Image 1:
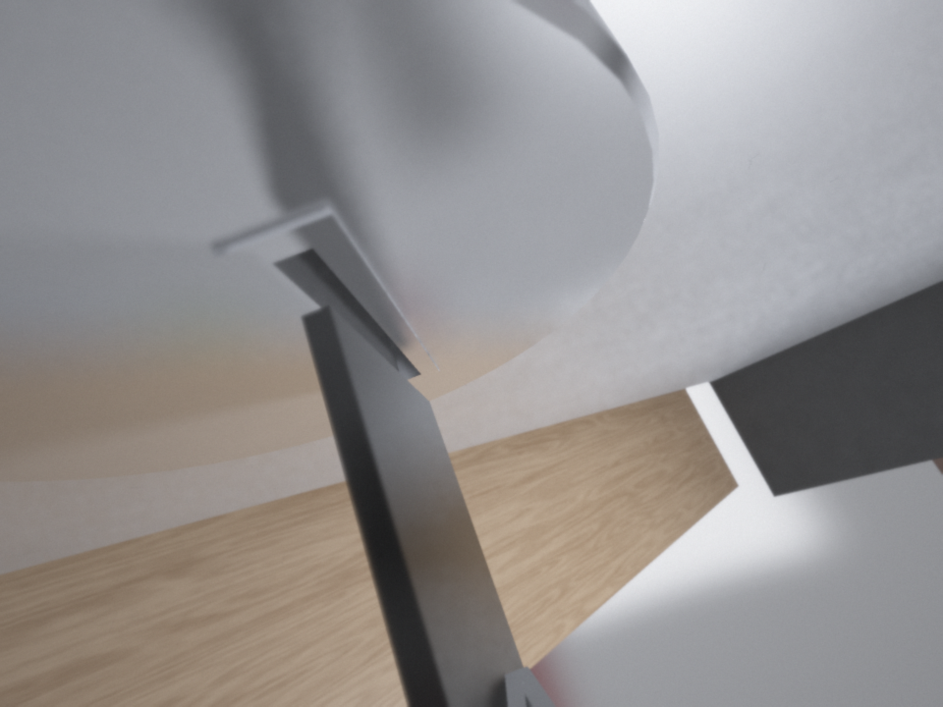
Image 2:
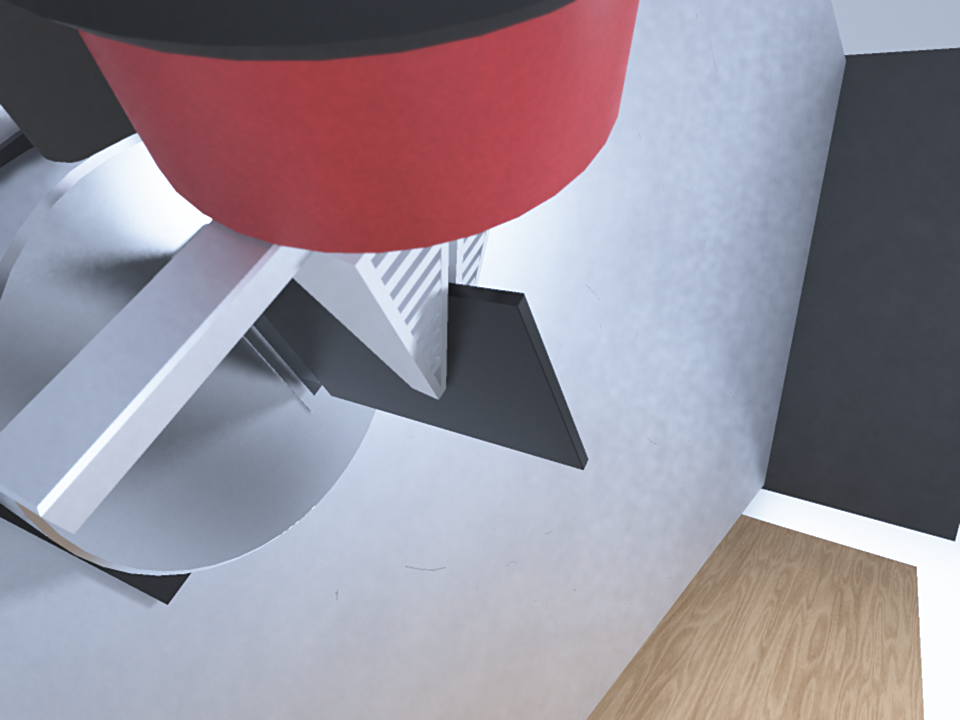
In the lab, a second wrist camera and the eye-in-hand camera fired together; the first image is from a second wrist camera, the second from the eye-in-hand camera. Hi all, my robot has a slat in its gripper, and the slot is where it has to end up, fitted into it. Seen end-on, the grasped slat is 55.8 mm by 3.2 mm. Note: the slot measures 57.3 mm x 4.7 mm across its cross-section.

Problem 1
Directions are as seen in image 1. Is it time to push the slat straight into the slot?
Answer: Not yet. Move the slat 0.5 mm left. Then push it straight in.
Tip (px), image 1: (388, 373)
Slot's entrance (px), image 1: (374, 339)
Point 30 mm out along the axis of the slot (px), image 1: (430, 515)
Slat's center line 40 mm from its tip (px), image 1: (475, 636)
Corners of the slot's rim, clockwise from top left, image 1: (271, 263), (312, 247), (421, 374), (402, 381)
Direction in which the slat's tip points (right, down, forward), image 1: [-0.36, -0.88, 0.31]
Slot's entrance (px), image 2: (267, 329)
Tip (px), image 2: (284, 331)
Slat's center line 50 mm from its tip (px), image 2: (428, 364)
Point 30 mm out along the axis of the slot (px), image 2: (343, 347)
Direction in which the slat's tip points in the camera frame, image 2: [-0.83, -0.18, 0.53]
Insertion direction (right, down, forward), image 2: [-0.83, -0.18, 0.53]
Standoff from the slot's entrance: 6.7 mm
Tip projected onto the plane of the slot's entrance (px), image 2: (268, 327)
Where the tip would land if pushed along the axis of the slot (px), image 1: (377, 337)

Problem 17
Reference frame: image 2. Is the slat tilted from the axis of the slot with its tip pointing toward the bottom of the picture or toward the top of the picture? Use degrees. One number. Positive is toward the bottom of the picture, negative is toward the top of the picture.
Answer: 0
